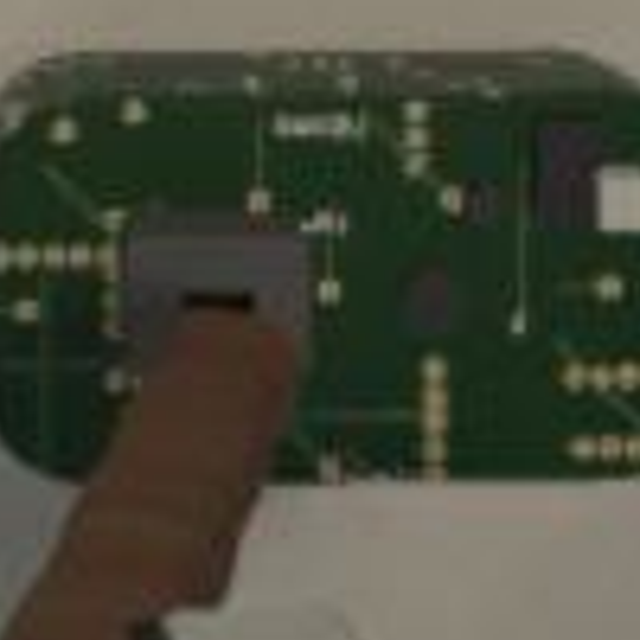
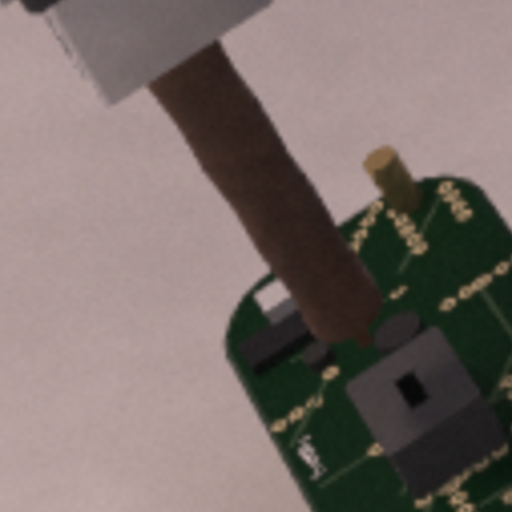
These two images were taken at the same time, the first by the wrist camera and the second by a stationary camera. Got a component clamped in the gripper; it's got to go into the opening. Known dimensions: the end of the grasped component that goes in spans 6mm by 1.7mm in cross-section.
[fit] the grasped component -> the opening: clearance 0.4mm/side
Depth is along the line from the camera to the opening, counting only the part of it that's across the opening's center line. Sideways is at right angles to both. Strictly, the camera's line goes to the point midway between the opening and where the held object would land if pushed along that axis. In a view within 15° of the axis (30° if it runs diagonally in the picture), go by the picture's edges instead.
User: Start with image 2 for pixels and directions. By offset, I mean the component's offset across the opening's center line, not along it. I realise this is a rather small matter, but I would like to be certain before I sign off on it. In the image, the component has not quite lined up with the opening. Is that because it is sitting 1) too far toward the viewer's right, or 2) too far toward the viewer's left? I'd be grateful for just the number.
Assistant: 2
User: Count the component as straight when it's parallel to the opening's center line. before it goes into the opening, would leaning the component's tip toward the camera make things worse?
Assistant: no
